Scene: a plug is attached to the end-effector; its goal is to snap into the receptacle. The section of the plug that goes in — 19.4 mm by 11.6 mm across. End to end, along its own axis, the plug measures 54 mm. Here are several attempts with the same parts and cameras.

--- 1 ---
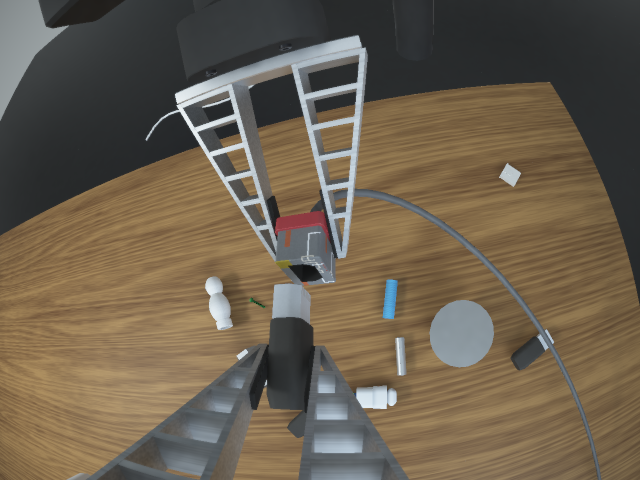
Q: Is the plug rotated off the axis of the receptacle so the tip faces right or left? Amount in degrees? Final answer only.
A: left, 0.7 degrees
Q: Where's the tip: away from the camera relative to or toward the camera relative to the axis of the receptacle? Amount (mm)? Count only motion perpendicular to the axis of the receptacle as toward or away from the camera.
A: toward, 3.4 mm

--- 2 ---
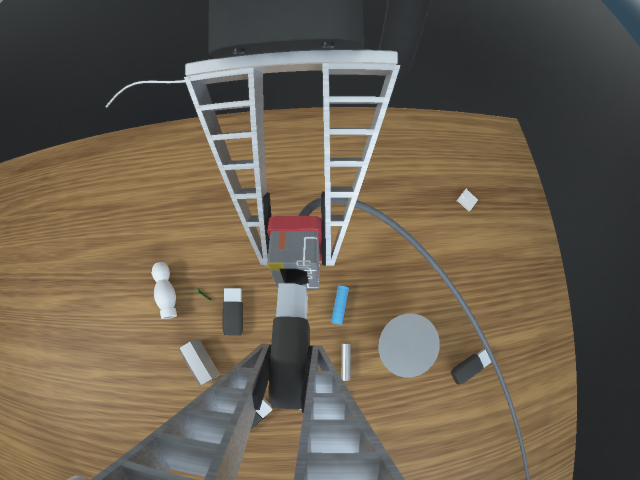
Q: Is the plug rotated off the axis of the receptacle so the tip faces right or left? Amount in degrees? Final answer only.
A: 0.0 degrees
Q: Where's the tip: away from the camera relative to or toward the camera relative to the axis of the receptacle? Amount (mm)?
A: 0.0 mm

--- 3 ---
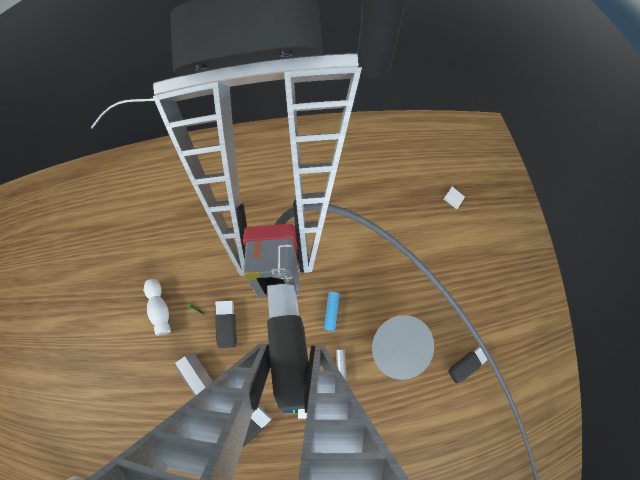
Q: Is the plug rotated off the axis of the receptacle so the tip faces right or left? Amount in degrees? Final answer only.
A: left, 5.2 degrees
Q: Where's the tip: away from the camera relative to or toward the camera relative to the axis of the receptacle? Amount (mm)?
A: toward, 0.7 mm

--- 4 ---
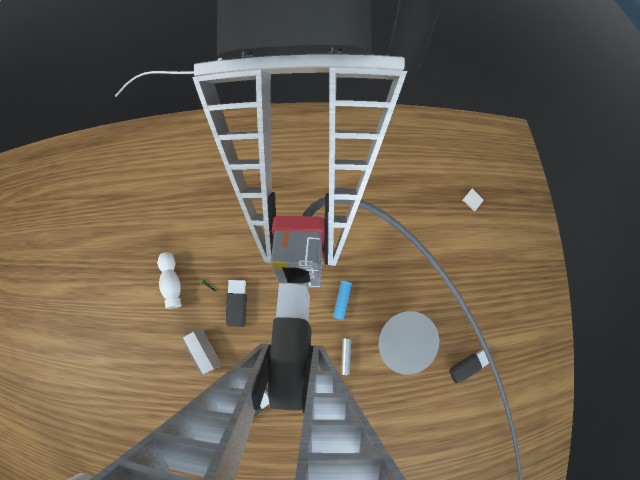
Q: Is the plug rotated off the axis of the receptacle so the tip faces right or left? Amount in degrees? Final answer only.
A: left, 1.0 degrees
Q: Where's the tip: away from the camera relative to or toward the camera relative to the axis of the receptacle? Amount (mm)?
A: toward, 4.9 mm

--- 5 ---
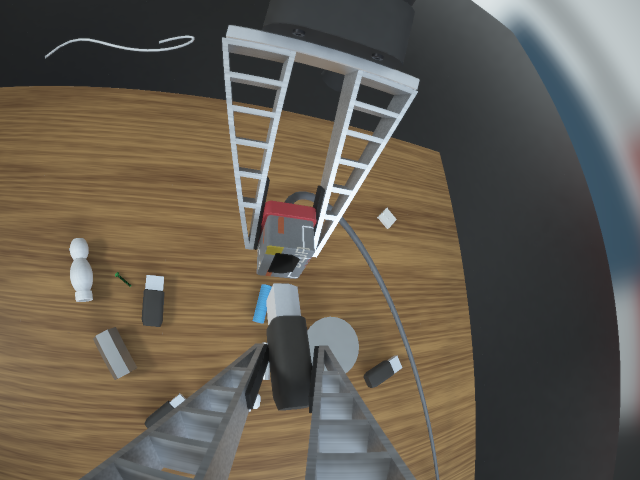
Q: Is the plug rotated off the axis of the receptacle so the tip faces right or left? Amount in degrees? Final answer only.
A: left, 4.8 degrees
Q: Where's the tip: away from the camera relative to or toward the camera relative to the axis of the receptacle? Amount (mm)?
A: away, 4.4 mm

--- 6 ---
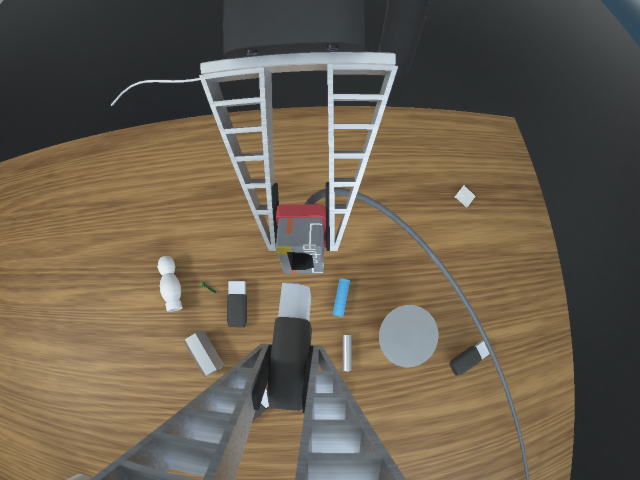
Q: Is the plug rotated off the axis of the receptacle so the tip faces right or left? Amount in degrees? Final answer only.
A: right, 2.9 degrees
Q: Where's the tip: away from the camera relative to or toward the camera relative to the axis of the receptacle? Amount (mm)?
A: toward, 7.4 mm
